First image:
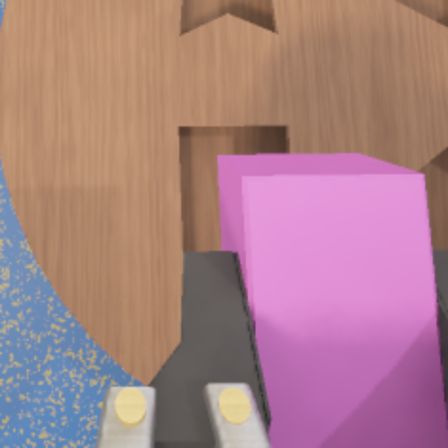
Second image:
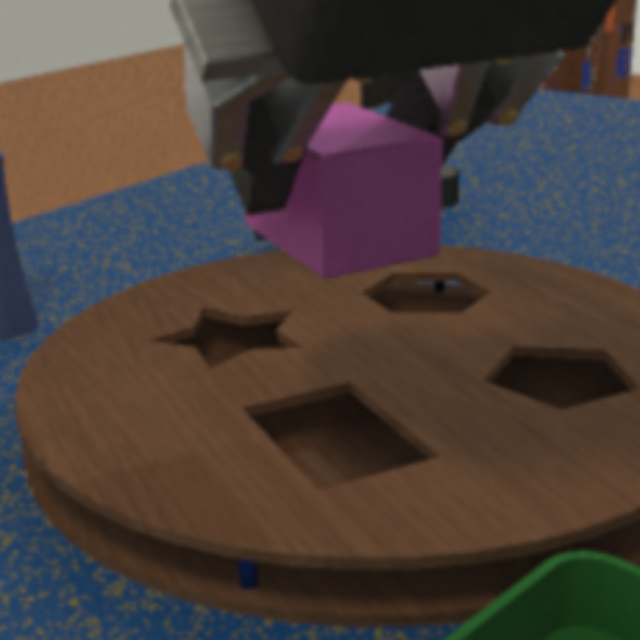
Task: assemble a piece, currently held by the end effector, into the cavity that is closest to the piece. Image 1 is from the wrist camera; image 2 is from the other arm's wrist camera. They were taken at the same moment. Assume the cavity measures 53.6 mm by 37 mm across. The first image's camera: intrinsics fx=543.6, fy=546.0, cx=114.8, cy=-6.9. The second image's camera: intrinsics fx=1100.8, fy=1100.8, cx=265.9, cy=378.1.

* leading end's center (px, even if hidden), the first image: (293, 266)
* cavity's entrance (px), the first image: (237, 209)
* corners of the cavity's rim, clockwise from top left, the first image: (178, 126), (288, 125), (299, 297), (184, 297)
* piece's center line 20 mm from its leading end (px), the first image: (324, 301)
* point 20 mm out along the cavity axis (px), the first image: (250, 225)
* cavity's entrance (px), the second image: (336, 431)
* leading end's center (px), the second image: (338, 241)
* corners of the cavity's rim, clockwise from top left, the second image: (241, 407), (350, 381), (441, 456), (318, 490)
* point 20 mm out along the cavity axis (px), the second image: (334, 367)
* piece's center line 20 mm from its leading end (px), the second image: (336, 167)
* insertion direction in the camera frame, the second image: [0.05, 0.90, 0.43]
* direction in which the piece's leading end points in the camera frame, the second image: [0.05, 0.90, 0.43]
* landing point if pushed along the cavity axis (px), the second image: (342, 429)
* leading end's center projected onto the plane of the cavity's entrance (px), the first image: (243, 208)

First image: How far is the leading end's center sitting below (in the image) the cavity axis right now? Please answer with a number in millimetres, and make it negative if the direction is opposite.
0

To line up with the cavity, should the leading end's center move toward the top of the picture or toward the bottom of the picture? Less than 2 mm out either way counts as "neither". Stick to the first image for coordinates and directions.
neither

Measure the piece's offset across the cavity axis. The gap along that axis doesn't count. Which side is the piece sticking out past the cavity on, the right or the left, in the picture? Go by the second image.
right

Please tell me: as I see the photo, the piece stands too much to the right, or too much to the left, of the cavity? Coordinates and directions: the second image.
Too much to the right
